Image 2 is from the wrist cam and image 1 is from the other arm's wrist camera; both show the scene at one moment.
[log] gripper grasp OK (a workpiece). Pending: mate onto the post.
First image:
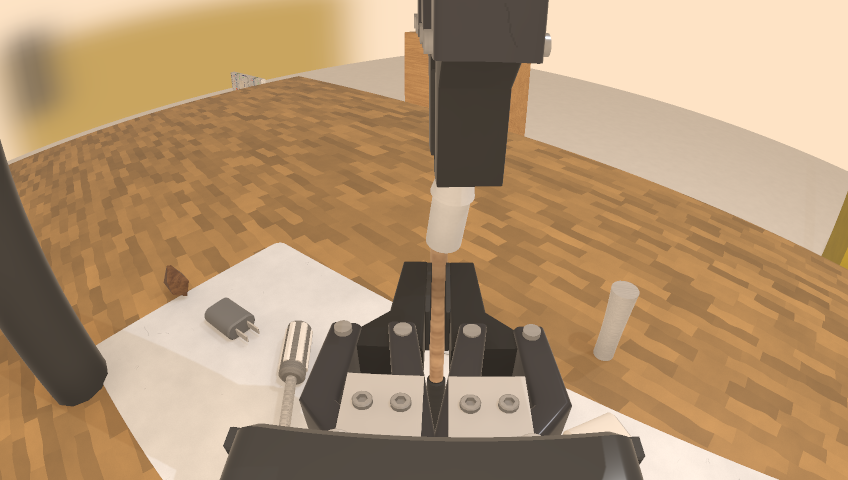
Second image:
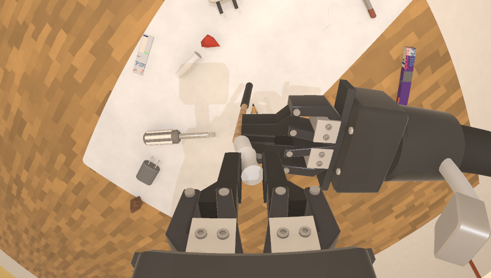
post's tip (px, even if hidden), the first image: (439, 244)
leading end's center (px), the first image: (443, 241)
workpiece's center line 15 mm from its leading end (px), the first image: (450, 202)
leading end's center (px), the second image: (241, 142)
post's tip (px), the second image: (236, 141)
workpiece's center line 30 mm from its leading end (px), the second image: (249, 166)
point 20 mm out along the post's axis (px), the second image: (232, 158)
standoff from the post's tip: 2.8 mm
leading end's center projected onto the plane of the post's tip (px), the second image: (241, 140)
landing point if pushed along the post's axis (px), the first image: (443, 249)
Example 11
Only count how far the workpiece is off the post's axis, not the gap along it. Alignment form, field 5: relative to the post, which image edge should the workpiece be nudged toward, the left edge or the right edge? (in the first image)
Left edge
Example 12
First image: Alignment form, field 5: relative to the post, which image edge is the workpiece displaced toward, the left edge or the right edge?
Right edge
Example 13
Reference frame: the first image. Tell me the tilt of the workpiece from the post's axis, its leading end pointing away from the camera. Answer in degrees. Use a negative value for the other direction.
+14
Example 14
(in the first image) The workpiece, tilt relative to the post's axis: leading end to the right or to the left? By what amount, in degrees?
left, 7°
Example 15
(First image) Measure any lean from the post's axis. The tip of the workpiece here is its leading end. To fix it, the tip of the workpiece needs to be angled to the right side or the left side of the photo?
It needs to be angled to the right side.
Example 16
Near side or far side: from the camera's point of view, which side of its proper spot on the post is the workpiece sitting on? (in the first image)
Near side
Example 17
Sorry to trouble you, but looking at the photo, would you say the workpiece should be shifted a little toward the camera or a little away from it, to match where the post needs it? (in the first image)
away
